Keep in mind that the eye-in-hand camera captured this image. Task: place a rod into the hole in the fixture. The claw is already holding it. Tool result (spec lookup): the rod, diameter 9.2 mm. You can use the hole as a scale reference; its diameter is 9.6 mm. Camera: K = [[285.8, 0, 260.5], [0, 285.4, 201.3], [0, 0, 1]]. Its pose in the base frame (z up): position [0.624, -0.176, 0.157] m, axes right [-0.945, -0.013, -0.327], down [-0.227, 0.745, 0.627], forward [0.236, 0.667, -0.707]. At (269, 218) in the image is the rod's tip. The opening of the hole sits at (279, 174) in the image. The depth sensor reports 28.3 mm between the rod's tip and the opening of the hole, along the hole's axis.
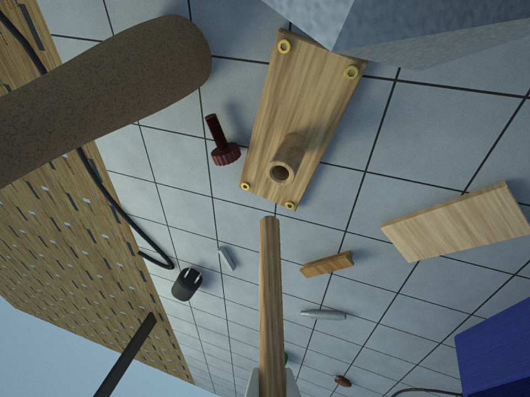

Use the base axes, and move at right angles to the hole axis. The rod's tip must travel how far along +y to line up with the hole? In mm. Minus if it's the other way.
-4.9

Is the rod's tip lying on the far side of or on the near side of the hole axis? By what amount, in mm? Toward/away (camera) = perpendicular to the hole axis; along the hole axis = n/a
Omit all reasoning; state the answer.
3.7 mm to the far side

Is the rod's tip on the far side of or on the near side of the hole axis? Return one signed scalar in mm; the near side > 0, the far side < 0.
-3.7

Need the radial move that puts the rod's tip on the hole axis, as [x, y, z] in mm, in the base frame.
[3.5, -4.9, 0.0]

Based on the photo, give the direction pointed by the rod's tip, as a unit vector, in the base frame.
[0.32, -0.29, -0.90]

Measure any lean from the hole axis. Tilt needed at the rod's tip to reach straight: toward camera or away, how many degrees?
Away, 11°

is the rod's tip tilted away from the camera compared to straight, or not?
no

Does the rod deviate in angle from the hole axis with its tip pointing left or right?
left

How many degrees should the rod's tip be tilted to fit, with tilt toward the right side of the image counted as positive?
23°

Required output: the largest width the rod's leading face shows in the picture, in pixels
13

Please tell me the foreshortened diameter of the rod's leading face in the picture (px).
6

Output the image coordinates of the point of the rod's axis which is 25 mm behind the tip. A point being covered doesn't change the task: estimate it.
(270, 271)

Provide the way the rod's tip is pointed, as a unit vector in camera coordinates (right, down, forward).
[0.00, -0.85, 0.52]

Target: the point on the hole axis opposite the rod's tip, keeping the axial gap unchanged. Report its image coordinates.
(262, 209)

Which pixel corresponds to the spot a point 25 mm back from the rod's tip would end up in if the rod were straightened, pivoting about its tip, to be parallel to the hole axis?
(250, 260)

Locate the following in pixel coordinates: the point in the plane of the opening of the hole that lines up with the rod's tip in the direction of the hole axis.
(285, 182)
